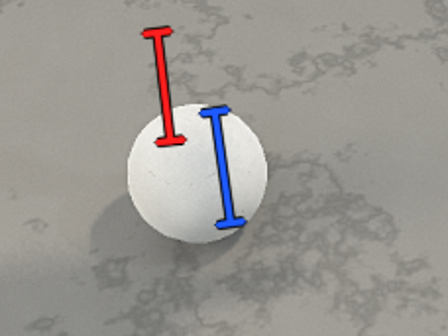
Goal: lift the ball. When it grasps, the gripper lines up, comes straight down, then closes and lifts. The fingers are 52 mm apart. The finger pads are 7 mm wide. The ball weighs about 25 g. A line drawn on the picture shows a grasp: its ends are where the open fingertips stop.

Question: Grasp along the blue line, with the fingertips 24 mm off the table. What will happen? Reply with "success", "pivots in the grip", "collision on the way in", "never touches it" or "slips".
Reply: success
